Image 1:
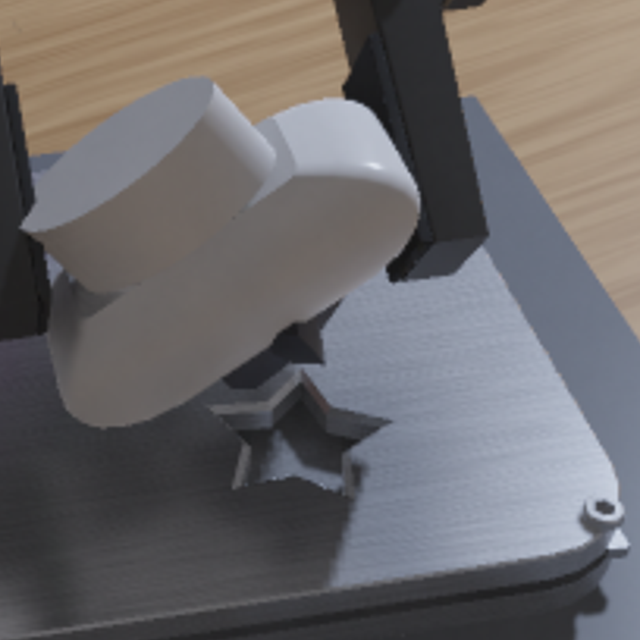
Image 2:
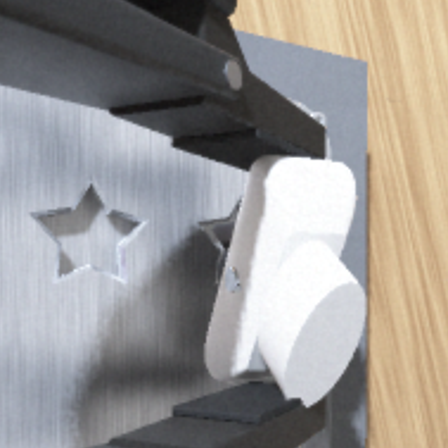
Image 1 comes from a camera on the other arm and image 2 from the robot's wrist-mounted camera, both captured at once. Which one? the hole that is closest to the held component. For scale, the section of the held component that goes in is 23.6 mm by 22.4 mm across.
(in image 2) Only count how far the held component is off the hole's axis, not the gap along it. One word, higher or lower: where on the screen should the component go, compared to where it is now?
lower
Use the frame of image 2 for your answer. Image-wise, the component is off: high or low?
High
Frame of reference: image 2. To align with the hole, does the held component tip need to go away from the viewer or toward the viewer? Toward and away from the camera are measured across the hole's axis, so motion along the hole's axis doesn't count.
away
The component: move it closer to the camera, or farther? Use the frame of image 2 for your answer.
Farther
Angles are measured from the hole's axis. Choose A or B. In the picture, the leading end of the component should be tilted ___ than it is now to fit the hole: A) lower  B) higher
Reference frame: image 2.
A
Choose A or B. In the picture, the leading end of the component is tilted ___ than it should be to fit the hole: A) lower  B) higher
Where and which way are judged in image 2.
B
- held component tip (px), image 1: (290, 333)
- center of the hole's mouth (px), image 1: (297, 434)
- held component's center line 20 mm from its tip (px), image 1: (214, 255)
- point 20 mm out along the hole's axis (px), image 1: (299, 333)
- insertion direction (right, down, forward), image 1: [0.08, 0.83, 0.55]
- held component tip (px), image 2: (248, 236)
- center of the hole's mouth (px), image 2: (244, 241)
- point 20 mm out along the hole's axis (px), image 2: (277, 237)
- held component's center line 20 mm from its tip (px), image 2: (278, 281)
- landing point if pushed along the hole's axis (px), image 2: (225, 239)
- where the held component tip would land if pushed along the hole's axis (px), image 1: (288, 408)
